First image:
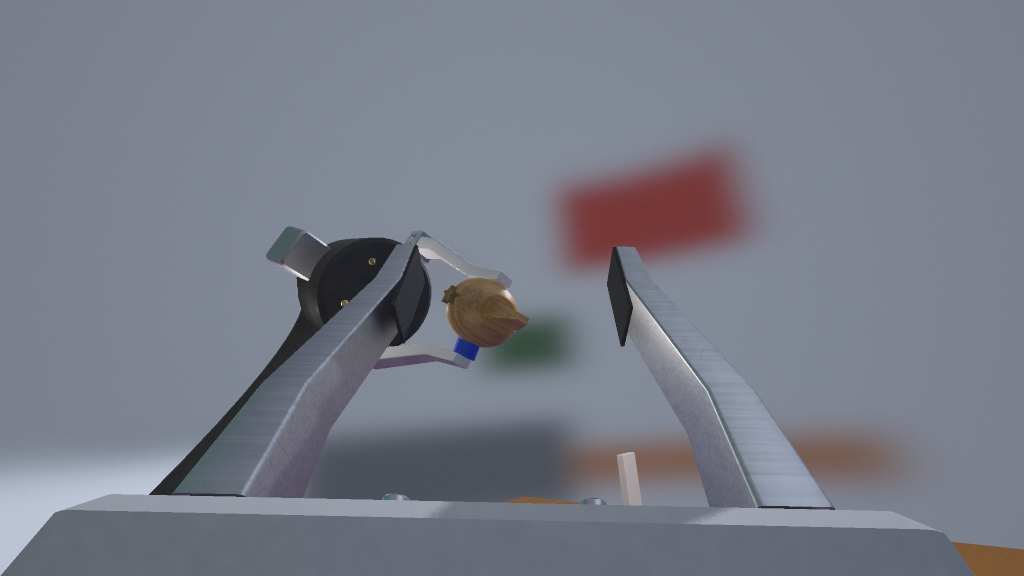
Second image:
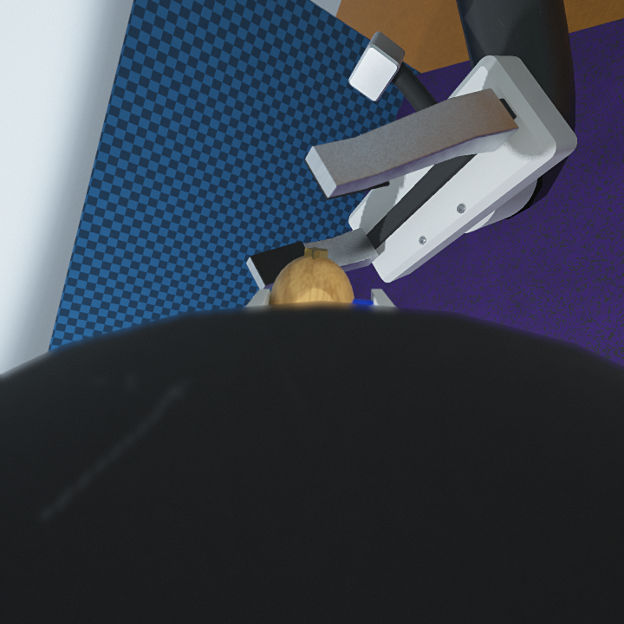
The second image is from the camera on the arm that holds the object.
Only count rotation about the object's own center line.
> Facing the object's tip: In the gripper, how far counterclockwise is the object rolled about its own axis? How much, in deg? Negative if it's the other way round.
6
